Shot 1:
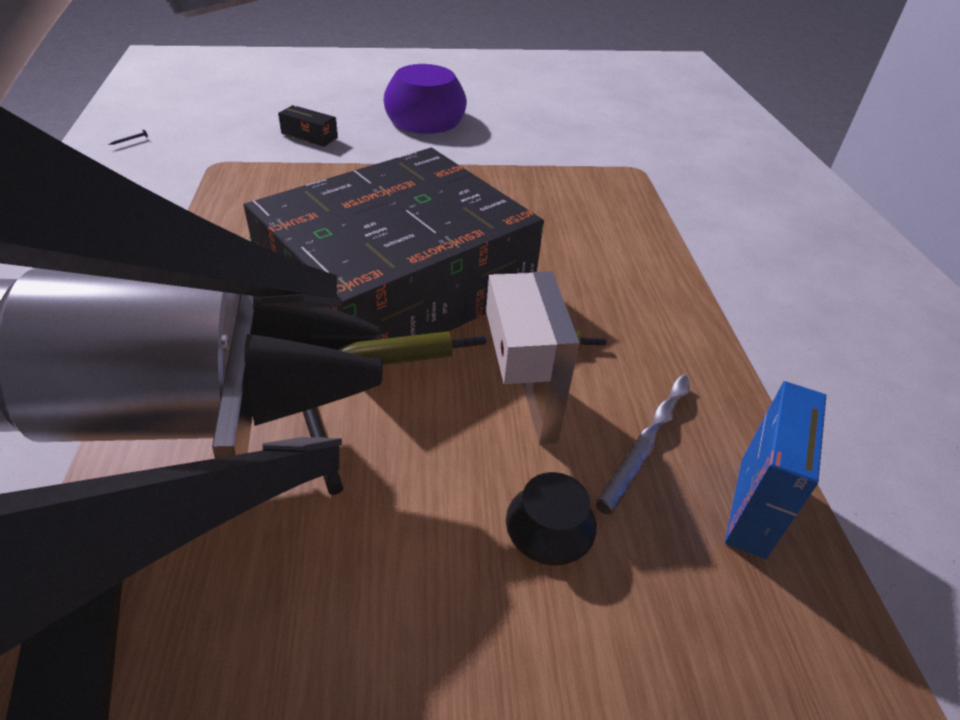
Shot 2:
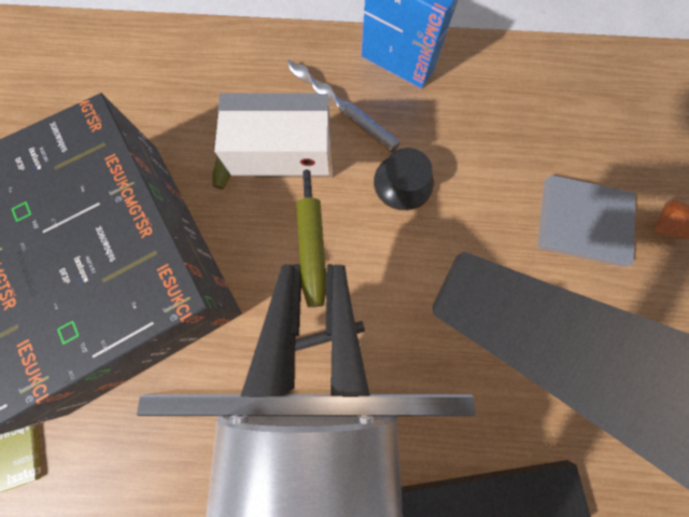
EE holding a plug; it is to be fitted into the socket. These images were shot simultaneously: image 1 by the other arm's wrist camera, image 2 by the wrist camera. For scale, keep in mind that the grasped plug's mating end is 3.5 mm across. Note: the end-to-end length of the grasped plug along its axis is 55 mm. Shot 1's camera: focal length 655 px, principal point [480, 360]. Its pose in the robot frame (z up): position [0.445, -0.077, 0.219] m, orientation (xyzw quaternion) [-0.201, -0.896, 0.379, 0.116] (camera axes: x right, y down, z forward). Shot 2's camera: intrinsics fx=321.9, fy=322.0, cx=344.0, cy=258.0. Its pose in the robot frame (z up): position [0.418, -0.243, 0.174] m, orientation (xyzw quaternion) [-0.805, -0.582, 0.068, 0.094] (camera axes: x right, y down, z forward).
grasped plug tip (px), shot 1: [486, 339]
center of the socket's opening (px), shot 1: [502, 348]
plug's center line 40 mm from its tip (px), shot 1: [380, 352]
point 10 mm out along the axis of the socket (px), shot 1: [476, 349]
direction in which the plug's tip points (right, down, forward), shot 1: [0.97, -0.12, 0.21]
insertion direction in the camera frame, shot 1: [0.99, -0.06, 0.14]
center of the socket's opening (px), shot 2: [307, 162]
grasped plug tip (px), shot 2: [306, 170]
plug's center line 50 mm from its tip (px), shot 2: [314, 293]
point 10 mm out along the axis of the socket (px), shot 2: [306, 183]
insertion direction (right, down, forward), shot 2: [0.00, -0.97, 0.23]
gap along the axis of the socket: 0.0066 m
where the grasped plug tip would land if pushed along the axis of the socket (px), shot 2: [307, 155]
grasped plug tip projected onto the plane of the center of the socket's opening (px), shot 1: [503, 339]
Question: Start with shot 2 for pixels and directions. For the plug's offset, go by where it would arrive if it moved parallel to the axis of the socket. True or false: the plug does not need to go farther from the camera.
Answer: False
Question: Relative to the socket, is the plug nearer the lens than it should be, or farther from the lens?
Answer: Nearer
